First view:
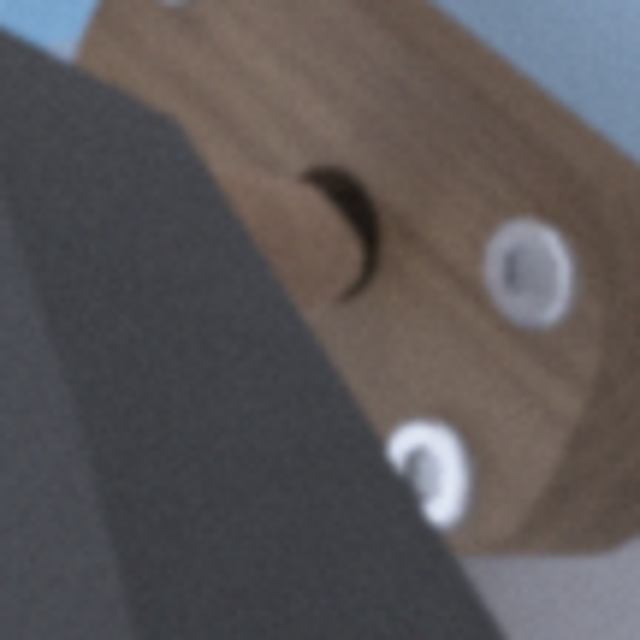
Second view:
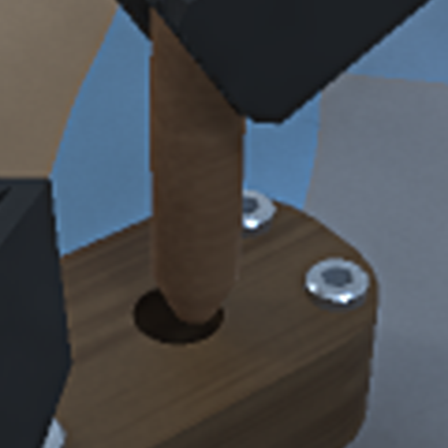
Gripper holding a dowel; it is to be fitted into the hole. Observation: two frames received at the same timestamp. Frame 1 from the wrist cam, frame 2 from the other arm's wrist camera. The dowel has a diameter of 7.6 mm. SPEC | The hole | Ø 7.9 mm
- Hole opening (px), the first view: (328, 233)
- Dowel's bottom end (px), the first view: (339, 255)
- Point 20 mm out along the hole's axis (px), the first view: (117, 200)
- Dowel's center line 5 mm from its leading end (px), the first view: (289, 248)
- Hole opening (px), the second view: (178, 314)
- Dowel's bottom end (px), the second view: (195, 309)
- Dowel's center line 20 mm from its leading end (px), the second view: (198, 117)
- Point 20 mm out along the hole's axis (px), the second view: (179, 121)
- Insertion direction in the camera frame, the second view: [-0.08, 0.85, 0.53]
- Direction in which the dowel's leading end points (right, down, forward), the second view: [-0.08, 0.85, 0.53]
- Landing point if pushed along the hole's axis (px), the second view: (195, 311)
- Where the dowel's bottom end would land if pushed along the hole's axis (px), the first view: (340, 256)
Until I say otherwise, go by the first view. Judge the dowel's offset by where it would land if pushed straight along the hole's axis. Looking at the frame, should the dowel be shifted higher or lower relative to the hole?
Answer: Higher
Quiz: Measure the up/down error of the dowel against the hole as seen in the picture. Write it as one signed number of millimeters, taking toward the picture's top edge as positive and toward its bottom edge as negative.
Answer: -1 mm
